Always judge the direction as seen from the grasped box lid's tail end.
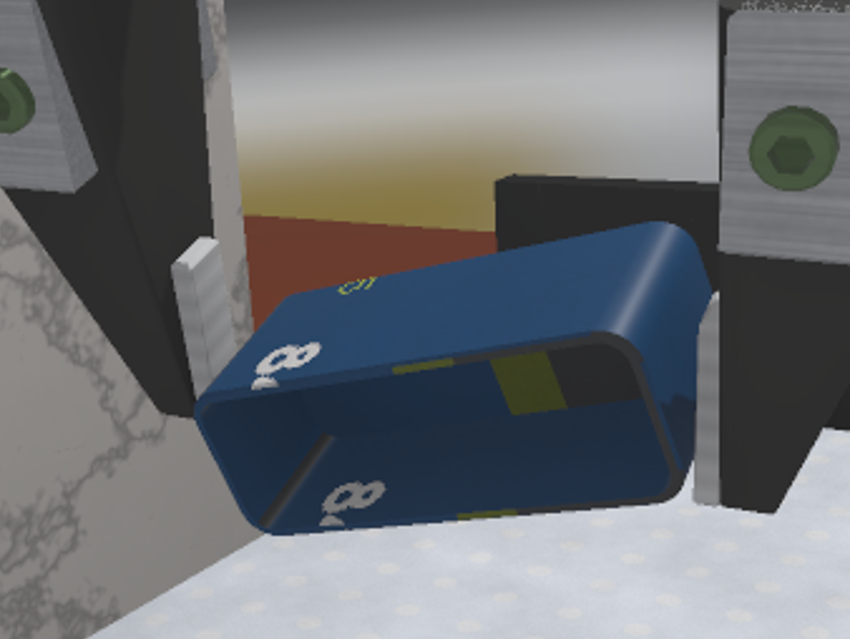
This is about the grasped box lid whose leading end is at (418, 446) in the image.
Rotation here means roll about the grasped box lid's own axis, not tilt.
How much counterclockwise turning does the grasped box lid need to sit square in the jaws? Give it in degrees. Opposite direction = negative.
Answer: +17.9
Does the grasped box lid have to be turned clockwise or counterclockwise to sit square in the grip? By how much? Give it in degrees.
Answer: counterclockwise, 17.9°
